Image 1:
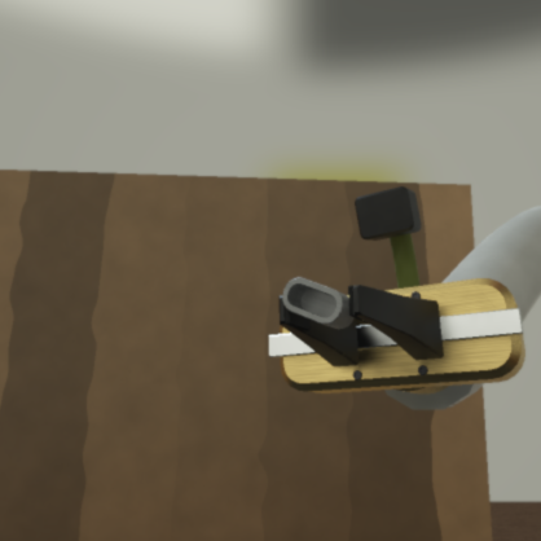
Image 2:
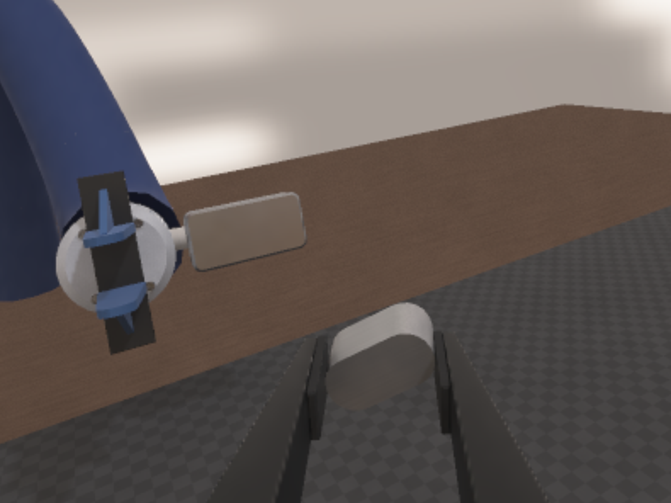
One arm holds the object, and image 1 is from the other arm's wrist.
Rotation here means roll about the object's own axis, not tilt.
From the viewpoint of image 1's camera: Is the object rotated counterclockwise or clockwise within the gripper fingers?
clockwise
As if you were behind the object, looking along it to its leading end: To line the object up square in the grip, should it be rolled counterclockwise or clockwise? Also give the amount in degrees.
clockwise, 26.3°
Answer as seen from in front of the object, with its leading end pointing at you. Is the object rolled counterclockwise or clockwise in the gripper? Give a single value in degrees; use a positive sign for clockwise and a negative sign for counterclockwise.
26.3
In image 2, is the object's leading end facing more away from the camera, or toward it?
away
